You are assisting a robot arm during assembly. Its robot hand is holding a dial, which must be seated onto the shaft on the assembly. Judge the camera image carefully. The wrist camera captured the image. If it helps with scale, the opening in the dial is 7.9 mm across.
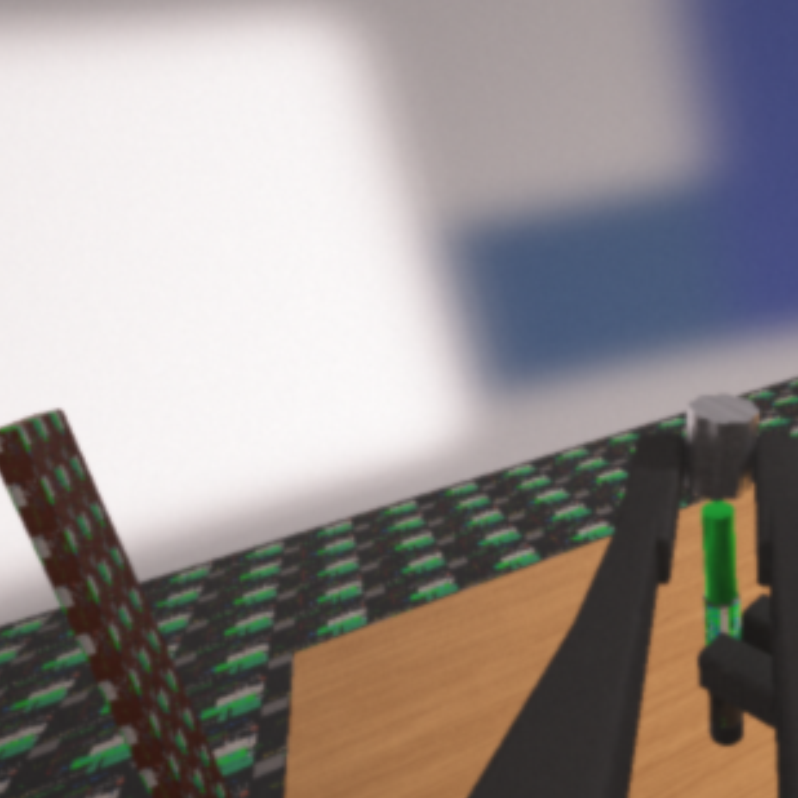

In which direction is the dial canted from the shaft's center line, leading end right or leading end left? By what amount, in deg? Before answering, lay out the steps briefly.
Leading end at x=716, y=484
10 mm back along its center line: x=720, y=444
If it were straight, that would be at x=715, y=444
The difference has a component of 5.2 px right
At about 4.62 px/mm, that's 5.2 / 4.62 = 1.1 mm
Its tail end leans asin(1.1 / 10) = 6° that way, so its leading end points left
So: left, 6°

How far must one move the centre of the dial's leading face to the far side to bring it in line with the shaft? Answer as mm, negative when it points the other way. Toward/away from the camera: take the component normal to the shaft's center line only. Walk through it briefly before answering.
Leading end at x=716, y=484, shaft at x=717, y=509
Gap along the axis ≈ 6.6 mm
Pushed straight on, it lands at x=717, y=509
Its miss has a component of 0.1 px to the far side
Scale that way ≈ 2.34 px/mm
Offset = 0.1 / 2.34 = 0.0 mm
So: 0.0

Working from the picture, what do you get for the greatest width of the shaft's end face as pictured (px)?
33 px

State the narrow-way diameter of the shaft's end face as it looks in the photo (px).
18 px

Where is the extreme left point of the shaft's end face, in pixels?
x=701, y=510
